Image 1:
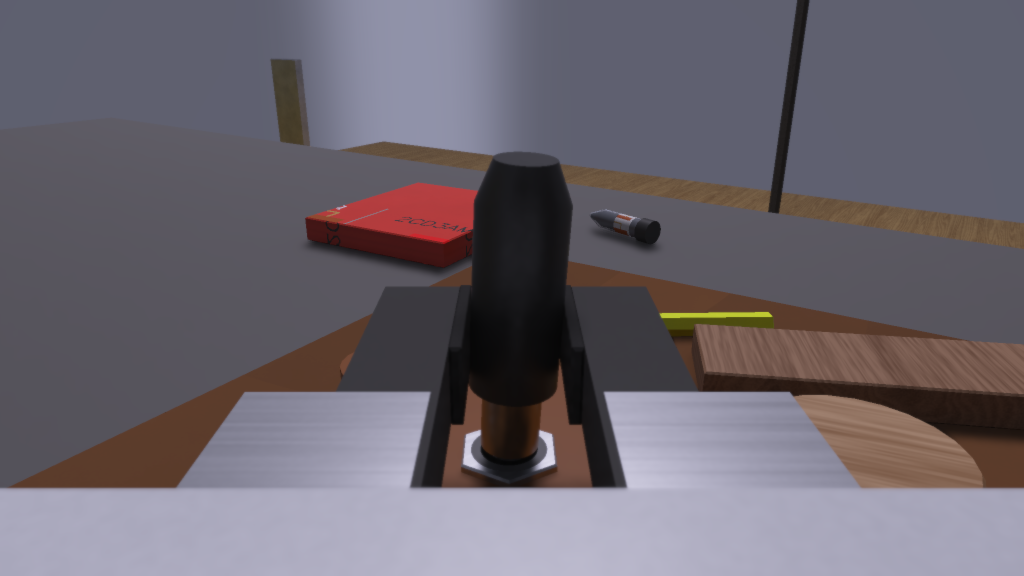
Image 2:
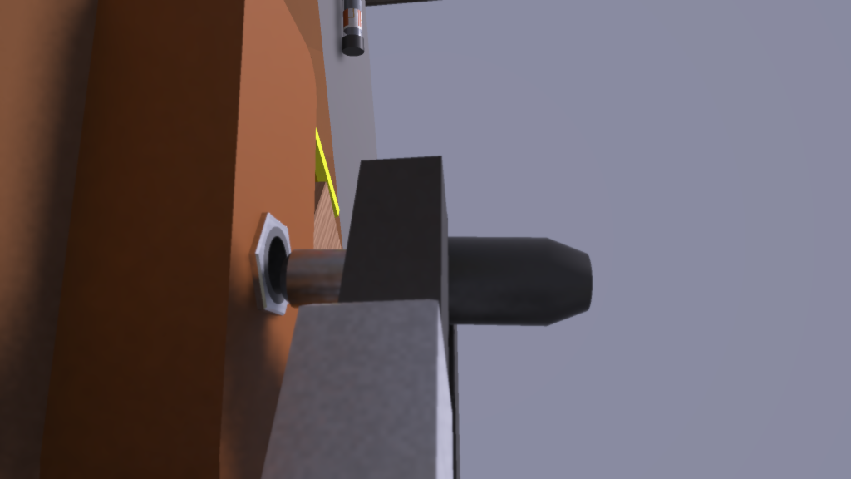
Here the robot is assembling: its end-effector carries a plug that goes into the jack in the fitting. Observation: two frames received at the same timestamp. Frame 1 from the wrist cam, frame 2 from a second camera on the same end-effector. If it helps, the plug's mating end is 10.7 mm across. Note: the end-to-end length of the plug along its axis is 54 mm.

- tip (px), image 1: (509, 448)
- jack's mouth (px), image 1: (509, 448)
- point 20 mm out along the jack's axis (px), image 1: (508, 353)
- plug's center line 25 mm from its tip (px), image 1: (516, 326)
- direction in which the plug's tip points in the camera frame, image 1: [-0.05, 0.92, 0.39]
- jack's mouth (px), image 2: (277, 265)
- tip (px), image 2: (286, 278)
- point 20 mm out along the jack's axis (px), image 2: (384, 260)
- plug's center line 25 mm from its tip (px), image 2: (423, 279)
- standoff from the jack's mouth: 2 mm
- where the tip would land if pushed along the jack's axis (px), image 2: (274, 278)
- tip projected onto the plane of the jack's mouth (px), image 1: (509, 458)
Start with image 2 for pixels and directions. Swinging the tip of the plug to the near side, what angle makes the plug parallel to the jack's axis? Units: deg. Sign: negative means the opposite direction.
-1.0
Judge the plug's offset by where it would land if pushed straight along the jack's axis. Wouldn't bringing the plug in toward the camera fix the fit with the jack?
No
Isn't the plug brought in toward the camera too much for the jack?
Yes
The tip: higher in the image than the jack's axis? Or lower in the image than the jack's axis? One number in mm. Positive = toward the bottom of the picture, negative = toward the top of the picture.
2
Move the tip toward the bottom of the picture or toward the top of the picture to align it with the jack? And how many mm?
up, 2 mm
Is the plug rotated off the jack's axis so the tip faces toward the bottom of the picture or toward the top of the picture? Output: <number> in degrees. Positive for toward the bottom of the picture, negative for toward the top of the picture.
-3.2
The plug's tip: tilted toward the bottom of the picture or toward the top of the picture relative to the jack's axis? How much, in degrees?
up, 3.2 degrees
